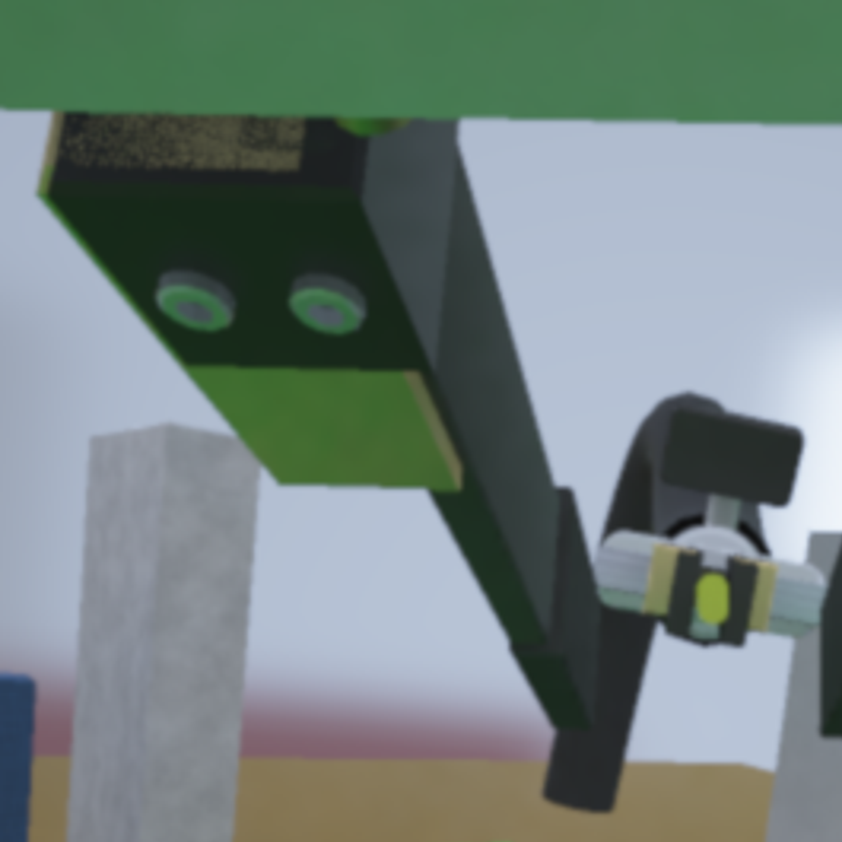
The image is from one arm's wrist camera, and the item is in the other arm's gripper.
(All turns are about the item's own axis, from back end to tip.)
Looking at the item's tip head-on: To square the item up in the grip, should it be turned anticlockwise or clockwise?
clockwise
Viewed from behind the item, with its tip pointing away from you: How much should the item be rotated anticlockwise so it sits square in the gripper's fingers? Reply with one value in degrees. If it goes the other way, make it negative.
12
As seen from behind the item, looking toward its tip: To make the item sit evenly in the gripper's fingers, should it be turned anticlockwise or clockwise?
anticlockwise
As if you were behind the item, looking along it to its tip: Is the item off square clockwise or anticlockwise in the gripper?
clockwise
